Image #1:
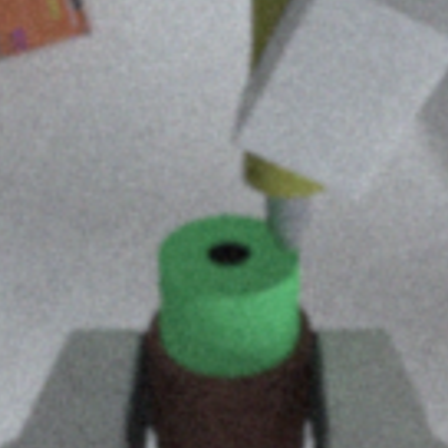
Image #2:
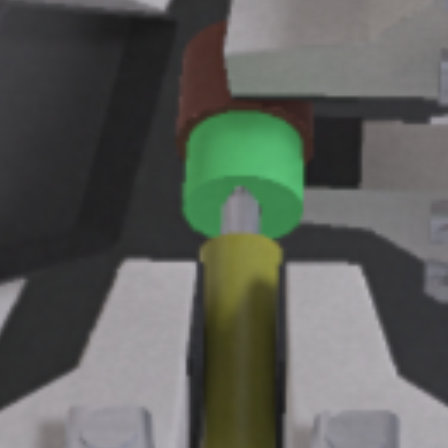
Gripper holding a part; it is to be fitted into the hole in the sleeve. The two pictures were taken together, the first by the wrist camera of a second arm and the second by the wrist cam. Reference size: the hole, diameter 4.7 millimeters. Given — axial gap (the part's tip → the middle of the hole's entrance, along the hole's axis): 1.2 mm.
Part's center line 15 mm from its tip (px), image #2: x=240, y=307
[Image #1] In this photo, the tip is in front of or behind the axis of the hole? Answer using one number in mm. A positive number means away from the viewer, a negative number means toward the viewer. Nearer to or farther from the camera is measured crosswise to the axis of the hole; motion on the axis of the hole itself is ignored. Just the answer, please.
-0.3
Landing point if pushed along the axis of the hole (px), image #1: x=286, y=255
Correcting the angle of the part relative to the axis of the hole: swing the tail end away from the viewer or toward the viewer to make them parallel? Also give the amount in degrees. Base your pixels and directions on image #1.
Away, 1°
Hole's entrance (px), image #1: x=228, y=253
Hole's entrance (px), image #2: x=243, y=210
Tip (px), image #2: x=241, y=190
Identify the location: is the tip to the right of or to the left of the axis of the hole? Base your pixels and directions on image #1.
Right
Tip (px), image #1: x=286, y=245
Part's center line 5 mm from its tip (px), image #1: x=287, y=203
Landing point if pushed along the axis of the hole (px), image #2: x=241, y=182
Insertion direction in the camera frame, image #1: [0.00, 0.89, 0.46]
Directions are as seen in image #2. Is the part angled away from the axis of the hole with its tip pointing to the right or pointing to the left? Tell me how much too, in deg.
Left, 1°
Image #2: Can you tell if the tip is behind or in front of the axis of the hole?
In front
